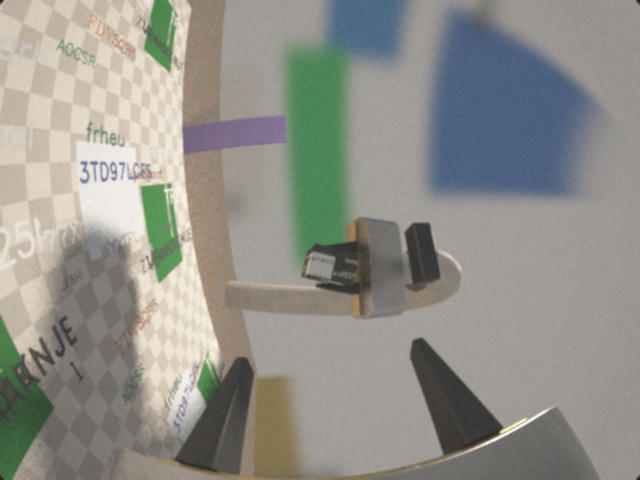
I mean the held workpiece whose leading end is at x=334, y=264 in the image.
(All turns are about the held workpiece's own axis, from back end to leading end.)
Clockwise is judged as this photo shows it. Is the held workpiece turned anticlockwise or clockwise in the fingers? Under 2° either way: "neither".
clockwise
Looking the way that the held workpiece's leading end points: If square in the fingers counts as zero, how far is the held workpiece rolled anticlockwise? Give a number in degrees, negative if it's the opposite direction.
+14
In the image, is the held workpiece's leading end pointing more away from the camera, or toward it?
toward
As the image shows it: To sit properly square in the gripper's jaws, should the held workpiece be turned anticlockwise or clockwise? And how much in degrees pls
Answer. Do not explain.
14° anticlockwise
